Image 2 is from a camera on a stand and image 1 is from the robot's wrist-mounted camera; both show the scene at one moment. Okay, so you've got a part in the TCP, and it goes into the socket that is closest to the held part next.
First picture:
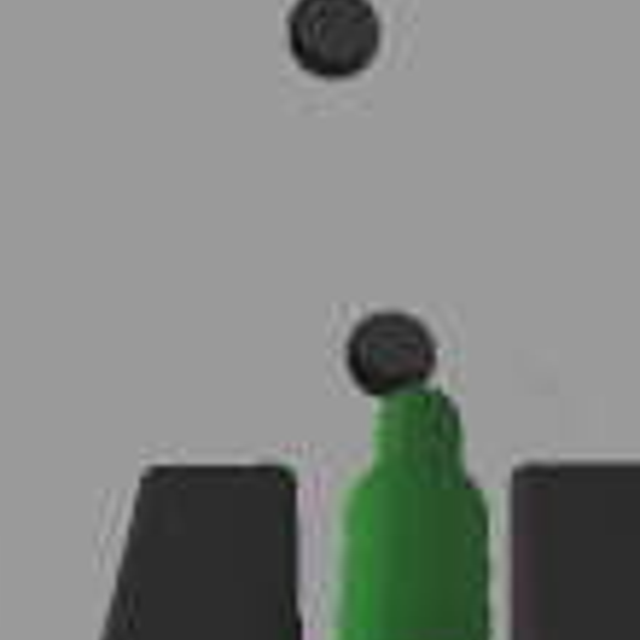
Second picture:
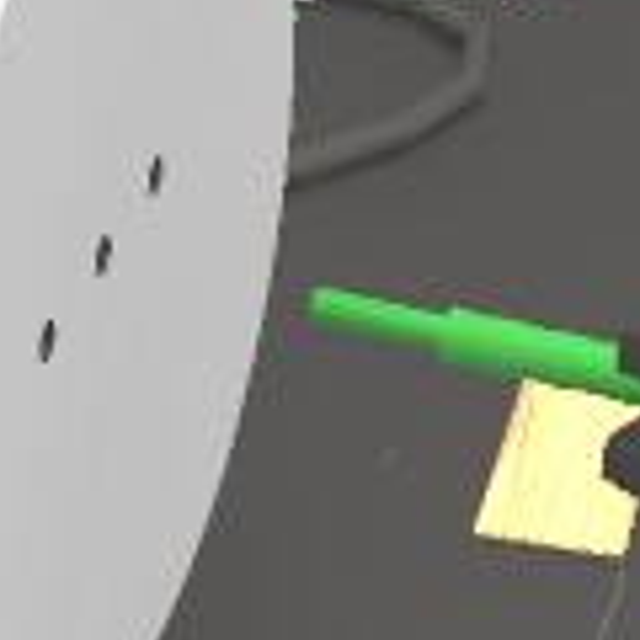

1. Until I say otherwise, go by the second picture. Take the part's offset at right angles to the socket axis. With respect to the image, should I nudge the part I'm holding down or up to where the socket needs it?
up
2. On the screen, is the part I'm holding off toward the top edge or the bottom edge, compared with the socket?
bottom
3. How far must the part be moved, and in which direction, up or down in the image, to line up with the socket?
1 mm up
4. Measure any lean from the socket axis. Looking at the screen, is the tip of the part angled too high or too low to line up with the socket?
Too high
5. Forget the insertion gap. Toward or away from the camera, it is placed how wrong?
Too far away from the camera
